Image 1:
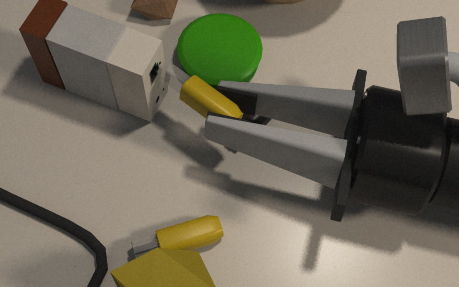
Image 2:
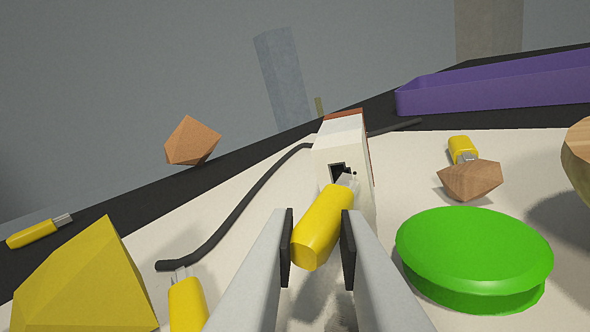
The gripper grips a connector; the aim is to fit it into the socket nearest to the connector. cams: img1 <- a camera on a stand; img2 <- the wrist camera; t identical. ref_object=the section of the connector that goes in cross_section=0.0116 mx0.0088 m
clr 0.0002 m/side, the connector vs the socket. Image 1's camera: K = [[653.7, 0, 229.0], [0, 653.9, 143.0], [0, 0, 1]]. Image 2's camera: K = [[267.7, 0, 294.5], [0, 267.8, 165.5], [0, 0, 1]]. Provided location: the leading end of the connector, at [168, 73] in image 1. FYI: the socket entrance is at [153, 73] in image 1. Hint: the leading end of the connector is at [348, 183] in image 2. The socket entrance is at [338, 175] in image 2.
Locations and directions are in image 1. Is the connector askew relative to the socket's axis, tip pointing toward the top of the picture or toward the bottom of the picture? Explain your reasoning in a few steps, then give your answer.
Tip at [168, 73]
30 mm back along its center line: [206, 100]
If it were straight, that would be at [213, 90]
The difference has a component of 12.4 px toward the bottom of the picture
At about 1.68 px/mm, that's 12.4 / 1.68 = 7.4 mm
Its rear end leans asin(7.4 / 30) = 14° that way, so its tip points toward the top of the picture
Final answer: up
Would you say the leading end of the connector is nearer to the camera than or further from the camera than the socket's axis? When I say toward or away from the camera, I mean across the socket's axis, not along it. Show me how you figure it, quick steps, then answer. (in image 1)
Image 1: tip at [168, 73], socket at [153, 73]
Image 2: tip at [348, 183], socket at [338, 175]
Let g be the gap along the axis, d the offset away from image 1's camera, and s the offset downward in image 1
s ≈ -3.7 mm
In image 1 it looks 8.2 mm out along the axis: 0.96 g + 0.29 d = 8.2
In image 2 it looks 5.6 mm across the axis (right is positive): 0.73 d - 0.69 s = 5.6
Solving: g = 7.3 mm, d = 4.2 mm
Final answer: further
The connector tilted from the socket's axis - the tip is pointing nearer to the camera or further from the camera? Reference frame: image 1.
further
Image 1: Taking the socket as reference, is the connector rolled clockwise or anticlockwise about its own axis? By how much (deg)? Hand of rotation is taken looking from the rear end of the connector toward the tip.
clockwise, 14°
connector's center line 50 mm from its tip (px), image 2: [306, 250]
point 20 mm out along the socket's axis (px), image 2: [335, 193]
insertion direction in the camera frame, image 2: [0.22, -0.40, 0.89]
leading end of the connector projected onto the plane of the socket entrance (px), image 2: [349, 177]
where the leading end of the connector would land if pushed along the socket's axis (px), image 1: [157, 68]
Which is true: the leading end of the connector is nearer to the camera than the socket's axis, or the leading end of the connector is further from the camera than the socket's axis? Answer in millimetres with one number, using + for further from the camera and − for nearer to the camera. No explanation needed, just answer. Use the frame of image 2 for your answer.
0.5
